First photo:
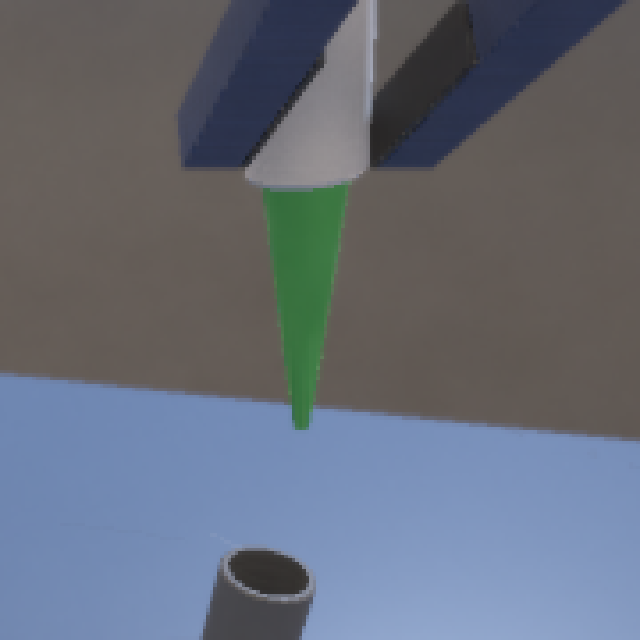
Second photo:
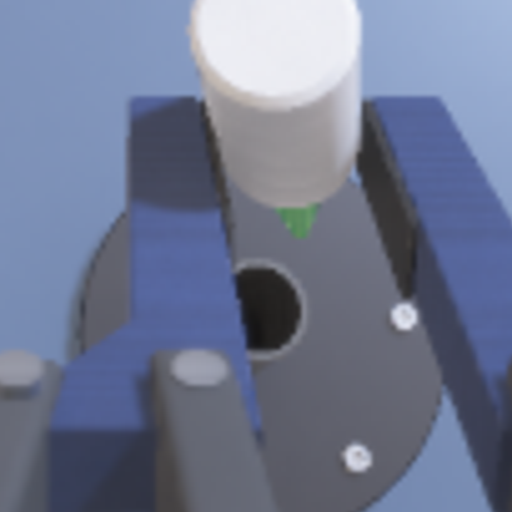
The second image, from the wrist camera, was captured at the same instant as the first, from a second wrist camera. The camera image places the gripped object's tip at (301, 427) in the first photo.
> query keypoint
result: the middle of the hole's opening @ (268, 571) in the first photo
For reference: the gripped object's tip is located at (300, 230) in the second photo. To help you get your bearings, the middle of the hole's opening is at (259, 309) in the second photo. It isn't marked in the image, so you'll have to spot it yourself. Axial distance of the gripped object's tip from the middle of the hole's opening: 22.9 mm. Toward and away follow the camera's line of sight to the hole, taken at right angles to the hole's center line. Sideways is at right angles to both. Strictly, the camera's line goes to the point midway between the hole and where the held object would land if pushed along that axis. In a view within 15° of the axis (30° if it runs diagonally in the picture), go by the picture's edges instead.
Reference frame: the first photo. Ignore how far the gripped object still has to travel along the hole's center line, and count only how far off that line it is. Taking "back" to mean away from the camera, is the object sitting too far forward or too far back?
too far back
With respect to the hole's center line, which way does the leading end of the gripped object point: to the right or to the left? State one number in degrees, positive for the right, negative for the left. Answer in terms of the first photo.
12
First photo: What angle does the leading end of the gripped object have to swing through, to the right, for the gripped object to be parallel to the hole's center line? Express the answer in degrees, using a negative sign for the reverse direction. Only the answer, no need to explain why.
-12
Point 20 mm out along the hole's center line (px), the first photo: (297, 469)
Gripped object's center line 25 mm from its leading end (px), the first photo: (303, 278)
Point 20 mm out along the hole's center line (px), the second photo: (279, 292)
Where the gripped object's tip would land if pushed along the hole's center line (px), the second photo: (275, 255)
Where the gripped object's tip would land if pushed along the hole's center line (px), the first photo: (269, 543)
